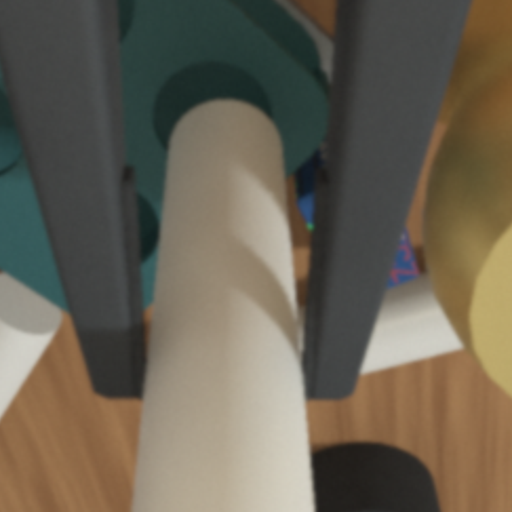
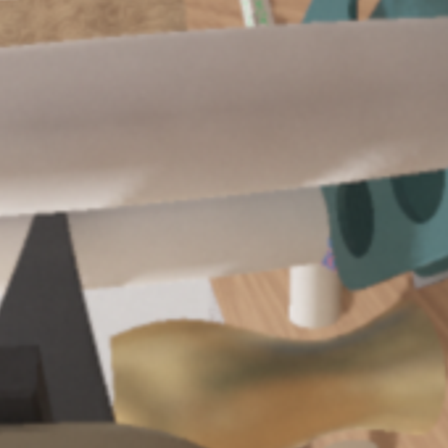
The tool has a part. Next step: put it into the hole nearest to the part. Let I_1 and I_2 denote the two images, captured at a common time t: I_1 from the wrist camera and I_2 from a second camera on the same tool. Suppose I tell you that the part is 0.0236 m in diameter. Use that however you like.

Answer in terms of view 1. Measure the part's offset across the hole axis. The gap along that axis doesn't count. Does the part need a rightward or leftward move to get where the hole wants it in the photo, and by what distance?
Leftward, 3 mm

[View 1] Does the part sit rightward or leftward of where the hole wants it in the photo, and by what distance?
Rightward, 3 mm

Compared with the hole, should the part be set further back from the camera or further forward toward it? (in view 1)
Further forward
